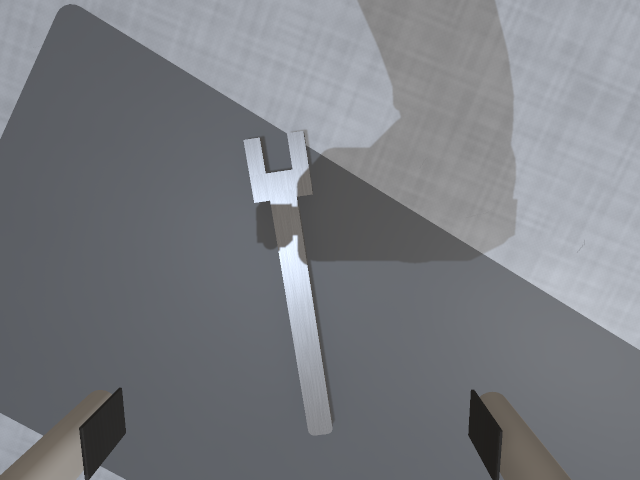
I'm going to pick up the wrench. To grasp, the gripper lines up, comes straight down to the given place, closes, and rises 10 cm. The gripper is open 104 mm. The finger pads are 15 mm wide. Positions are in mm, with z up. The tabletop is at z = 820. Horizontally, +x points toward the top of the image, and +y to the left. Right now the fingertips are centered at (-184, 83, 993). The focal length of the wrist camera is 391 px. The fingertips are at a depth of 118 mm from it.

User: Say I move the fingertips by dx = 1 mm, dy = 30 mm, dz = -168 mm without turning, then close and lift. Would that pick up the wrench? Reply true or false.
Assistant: true

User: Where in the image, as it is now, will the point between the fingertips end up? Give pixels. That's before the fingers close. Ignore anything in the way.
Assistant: (272, 273)

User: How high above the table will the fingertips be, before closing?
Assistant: 5 mm
